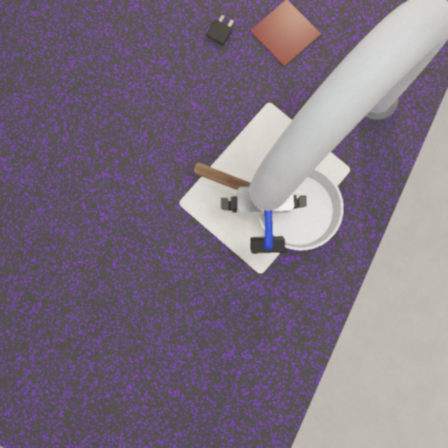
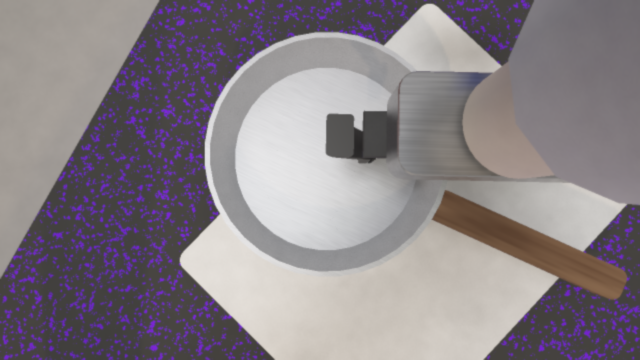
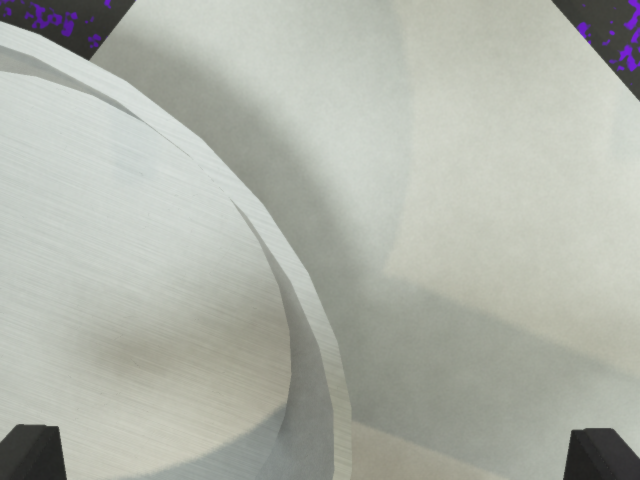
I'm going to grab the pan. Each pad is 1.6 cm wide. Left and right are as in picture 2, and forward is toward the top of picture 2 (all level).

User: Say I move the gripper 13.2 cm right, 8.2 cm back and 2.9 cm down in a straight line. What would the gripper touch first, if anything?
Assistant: The pan
